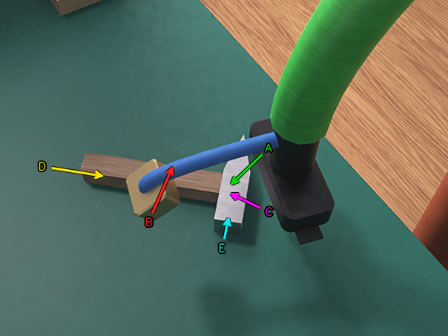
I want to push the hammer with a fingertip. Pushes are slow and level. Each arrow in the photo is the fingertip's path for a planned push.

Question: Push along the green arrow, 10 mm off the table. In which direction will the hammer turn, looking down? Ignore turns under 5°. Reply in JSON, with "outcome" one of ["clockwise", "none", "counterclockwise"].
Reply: {"outcome": "counterclockwise"}
